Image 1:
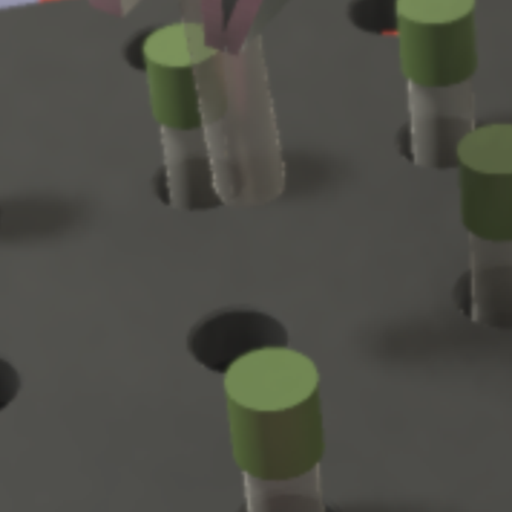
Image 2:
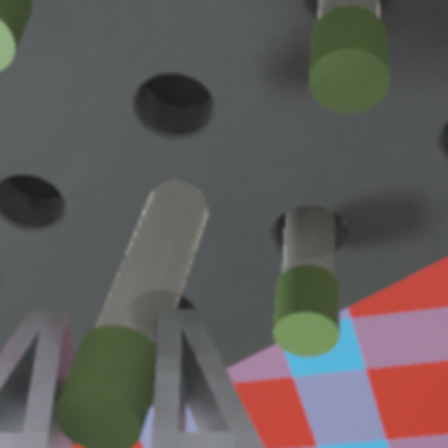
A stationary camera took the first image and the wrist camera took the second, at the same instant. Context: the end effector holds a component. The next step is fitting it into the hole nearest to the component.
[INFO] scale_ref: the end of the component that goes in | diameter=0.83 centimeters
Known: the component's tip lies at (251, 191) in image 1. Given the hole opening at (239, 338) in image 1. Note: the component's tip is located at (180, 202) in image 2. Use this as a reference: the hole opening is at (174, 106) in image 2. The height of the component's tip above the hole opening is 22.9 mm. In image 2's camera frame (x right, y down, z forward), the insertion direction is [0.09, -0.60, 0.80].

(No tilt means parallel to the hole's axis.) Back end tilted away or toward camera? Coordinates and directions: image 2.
toward
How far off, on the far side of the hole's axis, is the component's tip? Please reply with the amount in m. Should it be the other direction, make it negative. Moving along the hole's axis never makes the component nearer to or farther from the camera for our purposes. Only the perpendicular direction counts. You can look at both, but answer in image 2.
-0.0017
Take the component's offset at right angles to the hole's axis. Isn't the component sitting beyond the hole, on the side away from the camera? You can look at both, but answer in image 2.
No
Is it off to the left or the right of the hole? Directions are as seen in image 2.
right
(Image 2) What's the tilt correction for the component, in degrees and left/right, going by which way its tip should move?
7° left
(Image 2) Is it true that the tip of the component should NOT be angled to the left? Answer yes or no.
no
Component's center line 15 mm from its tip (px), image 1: (230, 79)
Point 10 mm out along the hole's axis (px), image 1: (231, 274)
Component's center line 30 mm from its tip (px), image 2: (119, 363)
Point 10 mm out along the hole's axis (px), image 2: (166, 147)
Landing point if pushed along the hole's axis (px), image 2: (197, 102)
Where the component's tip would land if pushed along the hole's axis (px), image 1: (268, 341)
